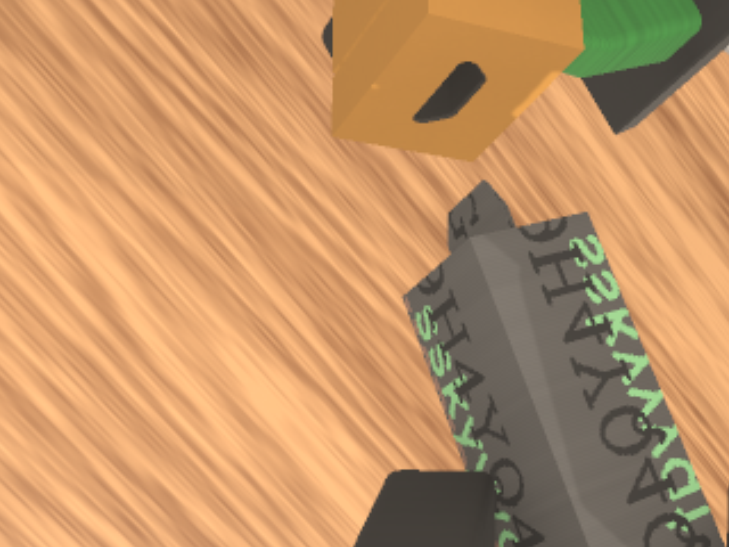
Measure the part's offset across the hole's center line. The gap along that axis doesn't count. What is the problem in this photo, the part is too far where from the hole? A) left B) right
B
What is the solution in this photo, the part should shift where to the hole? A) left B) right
A
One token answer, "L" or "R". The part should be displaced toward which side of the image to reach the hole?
L
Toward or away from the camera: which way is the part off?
Toward the camera
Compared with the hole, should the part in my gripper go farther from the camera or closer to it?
It should go farther from the camera.
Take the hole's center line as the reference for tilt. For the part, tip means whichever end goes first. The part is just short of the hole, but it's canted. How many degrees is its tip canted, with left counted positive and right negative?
+18.2°
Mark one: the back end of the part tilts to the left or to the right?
right
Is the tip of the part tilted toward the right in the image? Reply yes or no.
no
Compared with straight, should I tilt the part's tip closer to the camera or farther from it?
Farther from the camera.
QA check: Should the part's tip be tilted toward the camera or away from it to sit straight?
The tip should be tilted 9.3° away from the camera.
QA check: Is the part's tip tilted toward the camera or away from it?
The tip is tilted 9.3° toward the camera.
